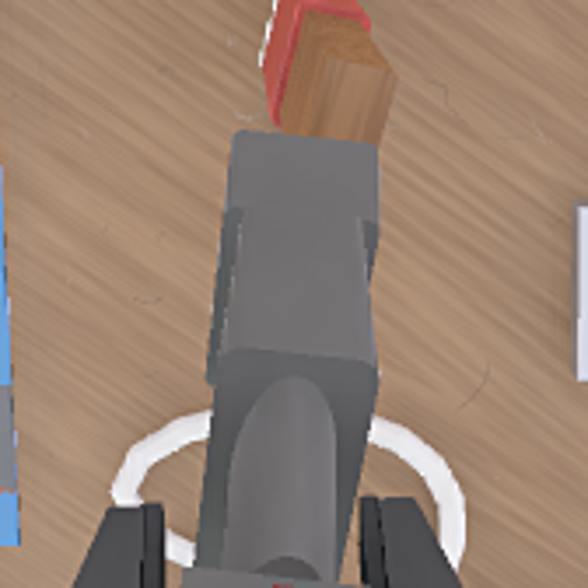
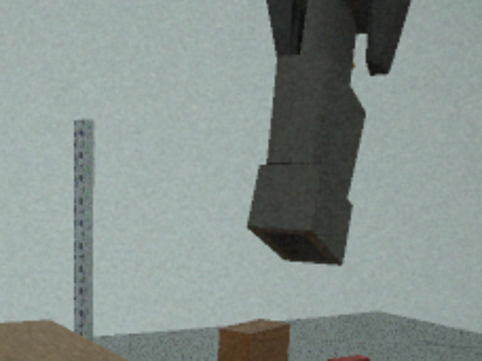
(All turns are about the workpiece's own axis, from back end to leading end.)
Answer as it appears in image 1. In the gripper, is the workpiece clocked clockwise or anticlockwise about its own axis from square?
clockwise

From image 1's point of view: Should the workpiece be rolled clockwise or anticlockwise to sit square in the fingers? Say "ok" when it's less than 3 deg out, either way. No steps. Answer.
anticlockwise
